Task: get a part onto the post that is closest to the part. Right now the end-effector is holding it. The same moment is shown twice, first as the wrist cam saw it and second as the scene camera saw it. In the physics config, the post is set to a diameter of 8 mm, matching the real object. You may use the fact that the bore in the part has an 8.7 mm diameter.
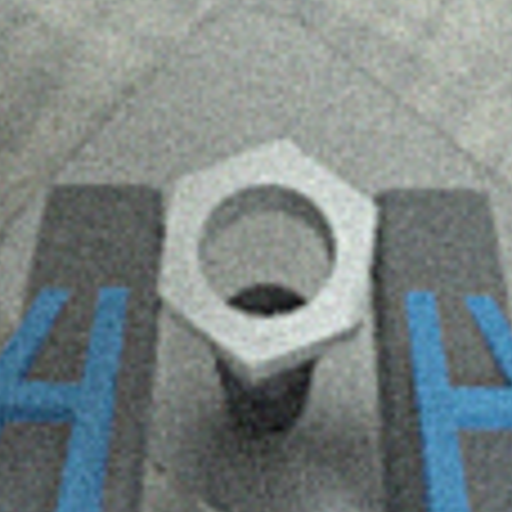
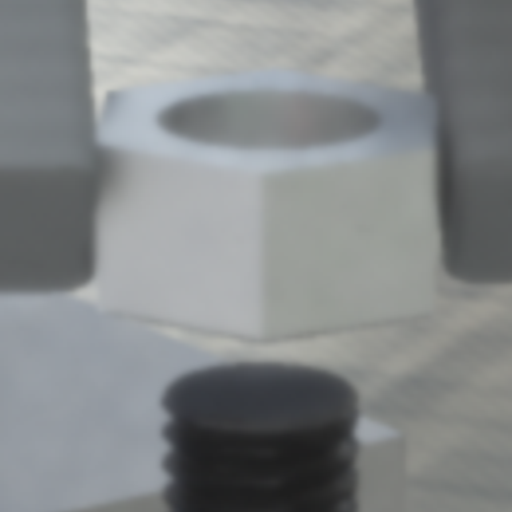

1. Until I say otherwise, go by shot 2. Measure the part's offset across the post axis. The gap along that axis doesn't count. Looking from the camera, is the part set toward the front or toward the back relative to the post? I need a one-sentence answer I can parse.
It is set toward the front.
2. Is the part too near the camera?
Yes
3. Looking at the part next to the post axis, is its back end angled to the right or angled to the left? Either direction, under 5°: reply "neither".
neither
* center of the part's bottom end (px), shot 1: (267, 274)
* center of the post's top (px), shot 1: (266, 335)
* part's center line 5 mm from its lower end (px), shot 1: (267, 256)
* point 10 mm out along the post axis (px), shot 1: (267, 306)
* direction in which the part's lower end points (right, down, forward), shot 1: [0.01, 0.29, 0.96]
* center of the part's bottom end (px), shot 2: (269, 289)
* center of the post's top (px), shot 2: (260, 390)
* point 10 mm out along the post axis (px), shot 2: (260, 145)
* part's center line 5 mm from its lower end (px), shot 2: (269, 164)
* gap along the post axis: 0.51 cm
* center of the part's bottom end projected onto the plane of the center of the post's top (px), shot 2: (269, 415)
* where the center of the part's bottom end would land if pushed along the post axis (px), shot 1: (266, 291)
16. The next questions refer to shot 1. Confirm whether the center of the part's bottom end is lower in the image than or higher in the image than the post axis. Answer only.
higher
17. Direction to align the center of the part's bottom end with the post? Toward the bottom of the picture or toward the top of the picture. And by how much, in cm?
down, 0.32 cm
